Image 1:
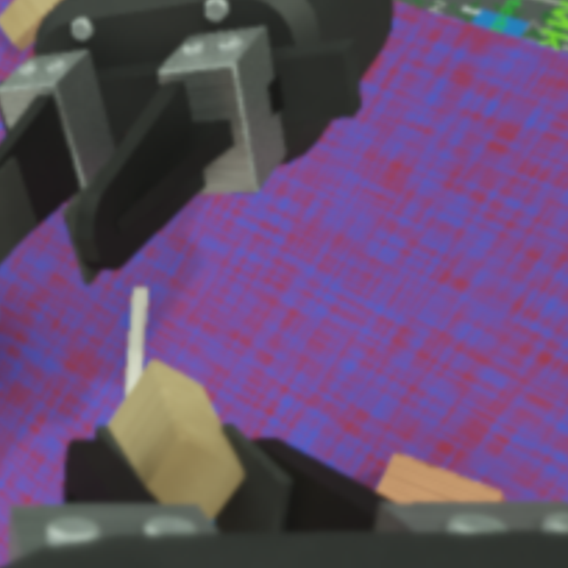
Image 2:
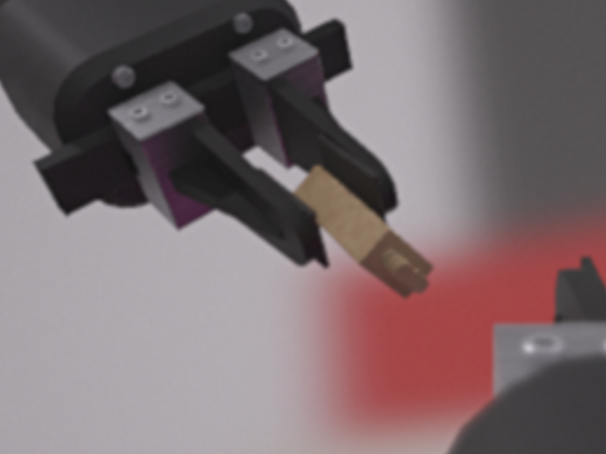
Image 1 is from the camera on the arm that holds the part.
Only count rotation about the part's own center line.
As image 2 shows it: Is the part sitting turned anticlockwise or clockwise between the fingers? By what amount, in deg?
anticlockwise, 28°
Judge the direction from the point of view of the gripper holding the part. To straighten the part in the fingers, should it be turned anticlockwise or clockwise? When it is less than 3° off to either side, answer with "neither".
anticlockwise
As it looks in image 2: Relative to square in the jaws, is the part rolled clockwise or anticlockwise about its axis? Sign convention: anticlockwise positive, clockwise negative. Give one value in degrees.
28
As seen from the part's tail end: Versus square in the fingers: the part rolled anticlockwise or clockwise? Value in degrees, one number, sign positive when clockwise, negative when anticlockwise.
28
